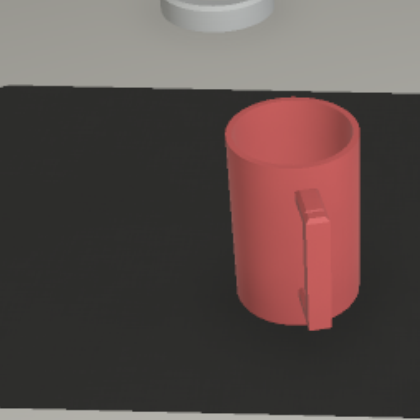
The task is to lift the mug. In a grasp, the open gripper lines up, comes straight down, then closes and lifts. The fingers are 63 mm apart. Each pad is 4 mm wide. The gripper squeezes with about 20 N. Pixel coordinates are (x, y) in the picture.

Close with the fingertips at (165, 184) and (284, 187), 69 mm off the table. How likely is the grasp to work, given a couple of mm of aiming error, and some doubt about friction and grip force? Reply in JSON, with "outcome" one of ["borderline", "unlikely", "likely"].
{"outcome": "likely"}
